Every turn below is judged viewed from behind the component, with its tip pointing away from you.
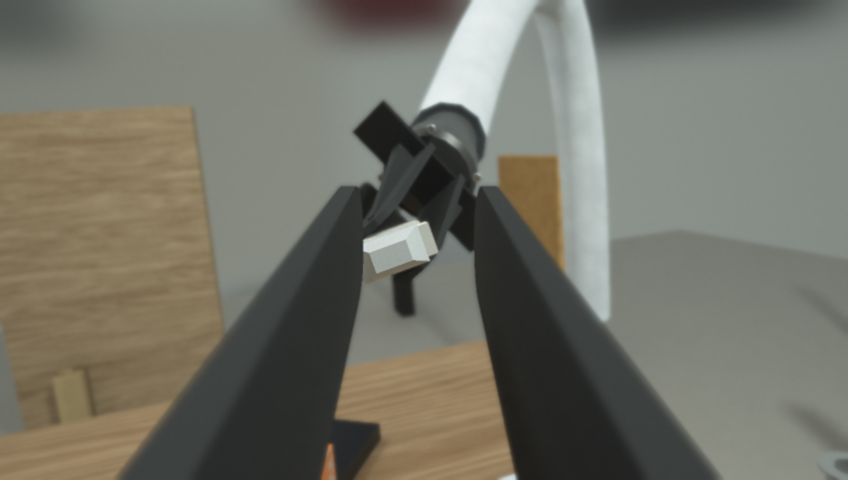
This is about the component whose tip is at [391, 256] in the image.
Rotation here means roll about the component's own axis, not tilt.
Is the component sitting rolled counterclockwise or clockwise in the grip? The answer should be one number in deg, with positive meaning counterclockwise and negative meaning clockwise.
25

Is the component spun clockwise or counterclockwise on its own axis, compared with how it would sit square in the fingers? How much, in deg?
Counterclockwise, 25°

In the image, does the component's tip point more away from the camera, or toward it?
Toward
